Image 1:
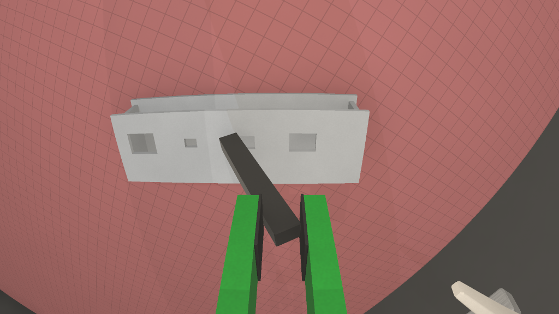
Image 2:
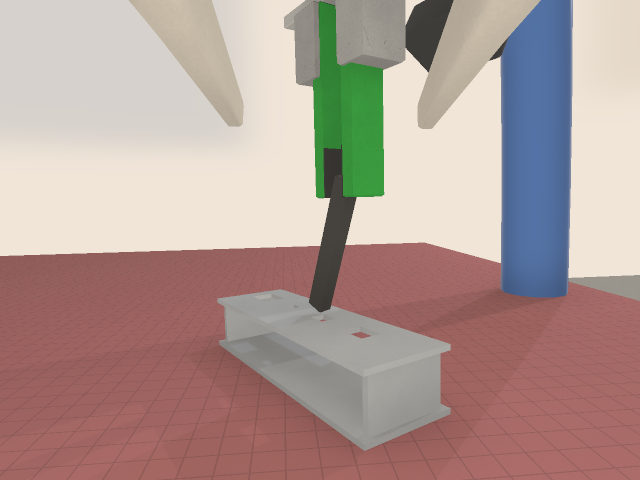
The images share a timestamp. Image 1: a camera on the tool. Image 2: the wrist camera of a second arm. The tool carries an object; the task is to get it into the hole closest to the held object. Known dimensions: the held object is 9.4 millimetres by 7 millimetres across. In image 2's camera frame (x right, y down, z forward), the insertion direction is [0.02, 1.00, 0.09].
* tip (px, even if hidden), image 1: (228, 140)
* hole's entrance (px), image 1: (245, 142)
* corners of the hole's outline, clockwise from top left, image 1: (235, 136), (254, 136), (255, 149), (236, 149)
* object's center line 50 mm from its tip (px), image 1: (264, 198)
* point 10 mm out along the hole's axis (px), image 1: (243, 151)
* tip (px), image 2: (319, 306)
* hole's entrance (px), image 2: (322, 317)
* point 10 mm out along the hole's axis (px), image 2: (322, 298)
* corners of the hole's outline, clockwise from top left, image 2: (310, 317), (323, 314), (335, 318), (322, 321)
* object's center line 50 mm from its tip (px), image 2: (338, 219)
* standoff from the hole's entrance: 3.8 mm
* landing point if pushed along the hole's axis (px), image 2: (319, 313)
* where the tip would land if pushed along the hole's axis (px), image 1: (229, 137)
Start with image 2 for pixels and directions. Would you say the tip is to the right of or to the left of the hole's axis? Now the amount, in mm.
left, 1.7 mm
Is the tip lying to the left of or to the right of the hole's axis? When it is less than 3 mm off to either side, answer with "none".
none
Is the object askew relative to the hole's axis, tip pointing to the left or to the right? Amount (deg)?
left, 12 degrees
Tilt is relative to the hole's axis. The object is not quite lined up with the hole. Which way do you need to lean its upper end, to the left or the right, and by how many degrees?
To the left, 12°
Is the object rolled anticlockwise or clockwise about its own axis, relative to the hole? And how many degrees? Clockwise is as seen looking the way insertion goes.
anticlockwise, 7 degrees
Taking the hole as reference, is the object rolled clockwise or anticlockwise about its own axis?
anticlockwise
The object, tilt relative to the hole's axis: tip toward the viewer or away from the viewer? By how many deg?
away, 22 degrees
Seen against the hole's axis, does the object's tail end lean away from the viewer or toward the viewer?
toward
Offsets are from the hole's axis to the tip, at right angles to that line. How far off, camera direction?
8.4 mm too far from the camera.
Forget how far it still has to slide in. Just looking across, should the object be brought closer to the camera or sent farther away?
closer
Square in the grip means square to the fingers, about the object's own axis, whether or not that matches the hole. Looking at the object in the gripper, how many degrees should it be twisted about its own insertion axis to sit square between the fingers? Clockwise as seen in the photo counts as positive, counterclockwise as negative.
7°
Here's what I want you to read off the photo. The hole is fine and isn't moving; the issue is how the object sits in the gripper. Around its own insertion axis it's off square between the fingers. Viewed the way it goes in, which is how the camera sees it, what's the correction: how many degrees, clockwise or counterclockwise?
7 degrees clockwise
